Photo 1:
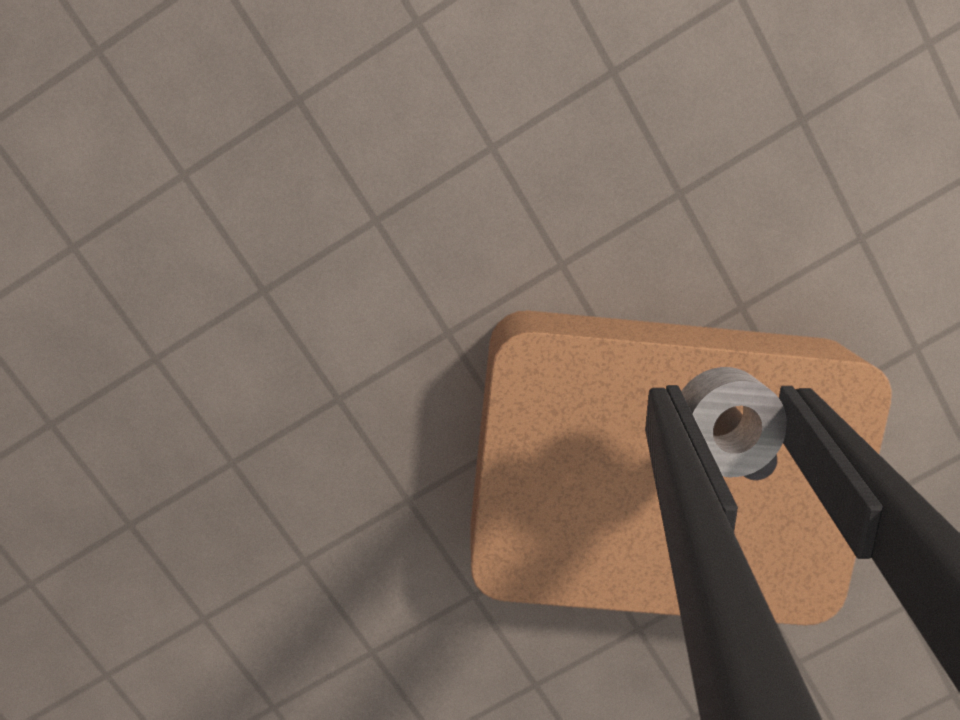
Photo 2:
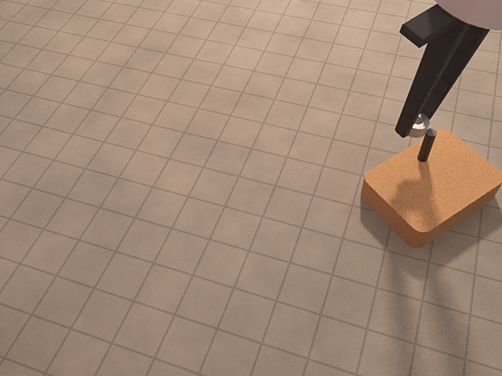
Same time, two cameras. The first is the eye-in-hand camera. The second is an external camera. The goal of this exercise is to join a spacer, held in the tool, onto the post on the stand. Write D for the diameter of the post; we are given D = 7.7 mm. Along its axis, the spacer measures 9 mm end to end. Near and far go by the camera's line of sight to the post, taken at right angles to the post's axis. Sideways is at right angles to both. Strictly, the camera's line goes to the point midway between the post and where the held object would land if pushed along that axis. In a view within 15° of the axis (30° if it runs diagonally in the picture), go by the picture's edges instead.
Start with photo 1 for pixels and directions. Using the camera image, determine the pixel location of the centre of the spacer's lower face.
[719, 413]

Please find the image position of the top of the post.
[757, 461]

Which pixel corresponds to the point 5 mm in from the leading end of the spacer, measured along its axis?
[729, 422]

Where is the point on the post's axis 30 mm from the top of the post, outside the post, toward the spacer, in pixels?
[814, 531]

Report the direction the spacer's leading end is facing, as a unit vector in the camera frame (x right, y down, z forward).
[-0.11, -0.27, 0.96]

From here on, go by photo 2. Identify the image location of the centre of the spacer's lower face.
[413, 129]

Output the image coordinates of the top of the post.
[431, 132]

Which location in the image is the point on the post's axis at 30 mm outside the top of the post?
[442, 102]

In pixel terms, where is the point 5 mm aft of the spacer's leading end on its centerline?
[415, 124]

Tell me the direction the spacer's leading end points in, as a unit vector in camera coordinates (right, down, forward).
[-0.04, 0.63, 0.77]

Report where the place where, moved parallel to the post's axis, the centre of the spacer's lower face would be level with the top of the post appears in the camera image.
[413, 130]

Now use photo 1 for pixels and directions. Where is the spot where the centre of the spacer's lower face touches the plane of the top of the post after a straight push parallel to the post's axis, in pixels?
[718, 411]

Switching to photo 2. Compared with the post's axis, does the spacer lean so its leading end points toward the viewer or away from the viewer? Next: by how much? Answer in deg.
toward, 4.3°

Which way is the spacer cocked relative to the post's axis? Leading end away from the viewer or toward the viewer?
toward

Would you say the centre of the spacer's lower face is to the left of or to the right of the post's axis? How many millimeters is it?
left, 12.8 mm

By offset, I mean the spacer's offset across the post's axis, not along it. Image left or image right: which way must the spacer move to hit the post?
Image right

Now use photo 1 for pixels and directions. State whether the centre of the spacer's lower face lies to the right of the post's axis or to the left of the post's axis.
left

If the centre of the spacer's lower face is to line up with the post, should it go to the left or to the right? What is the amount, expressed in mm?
right, 8.2 mm
